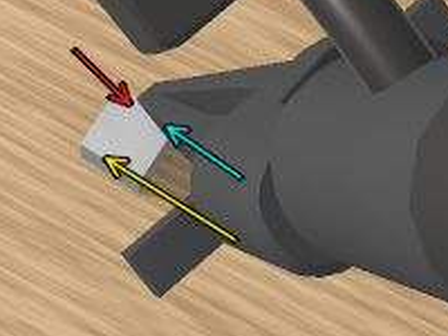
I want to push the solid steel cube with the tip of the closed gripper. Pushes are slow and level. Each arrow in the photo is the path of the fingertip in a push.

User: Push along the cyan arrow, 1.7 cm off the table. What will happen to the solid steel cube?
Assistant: It slides, and turns counterclockwise by about 30° (seen from above).
